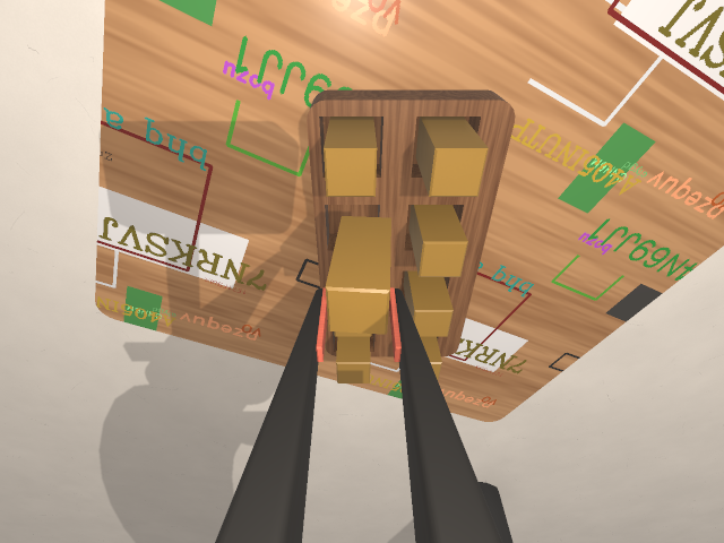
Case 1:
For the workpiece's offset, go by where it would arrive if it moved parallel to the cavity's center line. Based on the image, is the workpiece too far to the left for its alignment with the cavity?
No
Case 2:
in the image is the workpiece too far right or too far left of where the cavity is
too far right
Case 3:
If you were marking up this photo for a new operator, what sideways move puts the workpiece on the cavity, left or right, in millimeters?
Left, 6.3 mm
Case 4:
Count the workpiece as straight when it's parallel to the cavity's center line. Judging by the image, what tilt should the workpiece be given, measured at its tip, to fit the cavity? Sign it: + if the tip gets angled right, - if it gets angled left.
-5°
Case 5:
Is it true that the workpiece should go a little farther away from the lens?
Yes
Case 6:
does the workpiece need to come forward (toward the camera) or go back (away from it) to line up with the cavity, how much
back, 16.4 mm
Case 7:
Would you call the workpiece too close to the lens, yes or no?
Yes
